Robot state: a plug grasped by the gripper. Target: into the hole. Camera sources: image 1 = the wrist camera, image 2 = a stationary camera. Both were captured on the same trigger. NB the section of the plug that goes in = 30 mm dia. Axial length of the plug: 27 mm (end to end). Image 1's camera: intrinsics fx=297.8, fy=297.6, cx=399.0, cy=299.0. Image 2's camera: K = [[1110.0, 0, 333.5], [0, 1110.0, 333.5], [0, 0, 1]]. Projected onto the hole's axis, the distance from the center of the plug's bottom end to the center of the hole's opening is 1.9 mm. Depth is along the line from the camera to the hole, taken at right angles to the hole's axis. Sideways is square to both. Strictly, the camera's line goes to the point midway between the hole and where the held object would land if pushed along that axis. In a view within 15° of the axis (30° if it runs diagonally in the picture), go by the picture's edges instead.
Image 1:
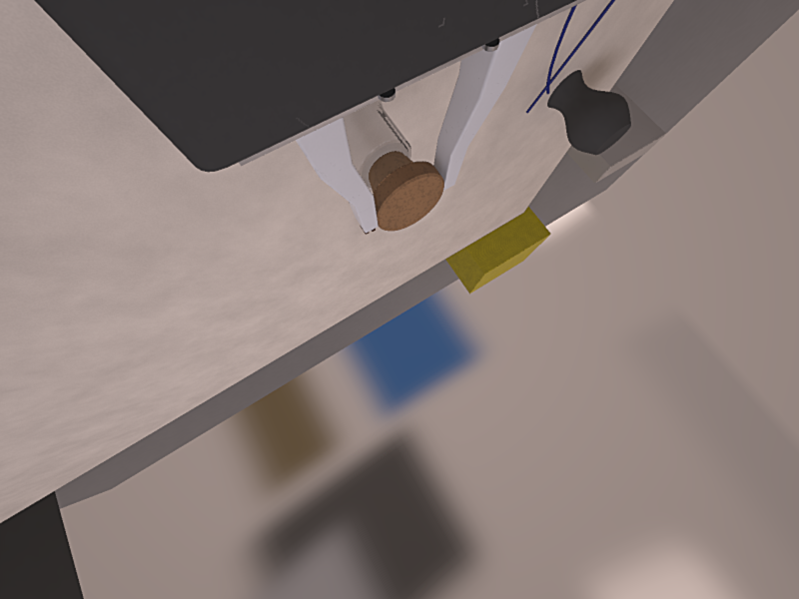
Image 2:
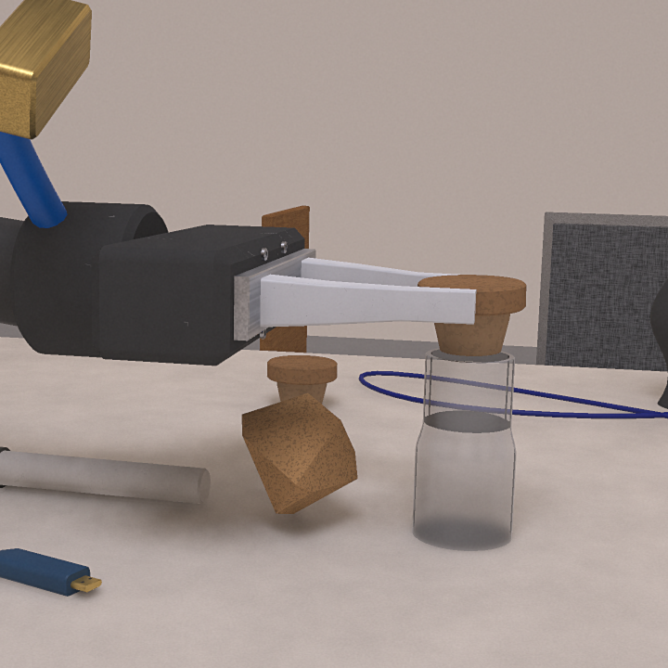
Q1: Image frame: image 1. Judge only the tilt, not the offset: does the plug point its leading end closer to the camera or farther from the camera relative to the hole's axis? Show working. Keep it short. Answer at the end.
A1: If it were straight, the plug would be seen about 56° from end-on
It's seen about 55° from end-on
Its back end leans 56 - 55 = 1° closer to the camera, so its leading end points farther from the camera
Answer: farther
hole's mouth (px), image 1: [385, 166]
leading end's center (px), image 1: [387, 169]
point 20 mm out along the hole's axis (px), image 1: [404, 193]
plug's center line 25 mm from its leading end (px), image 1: [409, 202]
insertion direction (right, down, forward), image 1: [-0.52, -0.82, 0.22]
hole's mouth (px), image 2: [470, 354]
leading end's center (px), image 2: [470, 350]
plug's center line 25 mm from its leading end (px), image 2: [471, 287]
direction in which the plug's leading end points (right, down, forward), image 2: [0.00, 0.98, 0.19]
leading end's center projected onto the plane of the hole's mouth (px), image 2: [470, 354]
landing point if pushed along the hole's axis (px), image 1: [385, 166]
